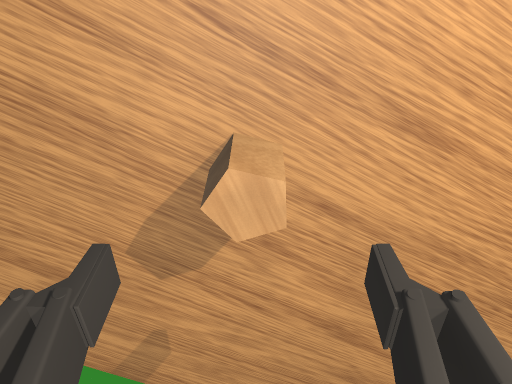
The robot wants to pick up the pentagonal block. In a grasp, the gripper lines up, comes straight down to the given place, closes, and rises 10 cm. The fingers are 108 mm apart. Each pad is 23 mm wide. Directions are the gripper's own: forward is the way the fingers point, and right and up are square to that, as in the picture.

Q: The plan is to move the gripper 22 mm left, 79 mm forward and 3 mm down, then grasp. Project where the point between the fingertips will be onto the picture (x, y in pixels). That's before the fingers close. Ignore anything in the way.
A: (211, 176)

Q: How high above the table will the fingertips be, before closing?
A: 10 mm

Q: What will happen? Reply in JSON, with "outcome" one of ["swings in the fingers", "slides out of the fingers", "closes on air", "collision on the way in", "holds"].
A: {"outcome": "holds"}

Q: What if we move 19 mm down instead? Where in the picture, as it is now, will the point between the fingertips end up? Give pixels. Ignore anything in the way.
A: (242, 294)

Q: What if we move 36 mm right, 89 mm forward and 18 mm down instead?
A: (304, 187)

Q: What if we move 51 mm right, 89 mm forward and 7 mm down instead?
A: (330, 173)

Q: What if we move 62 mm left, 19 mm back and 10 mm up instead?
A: (71, 279)
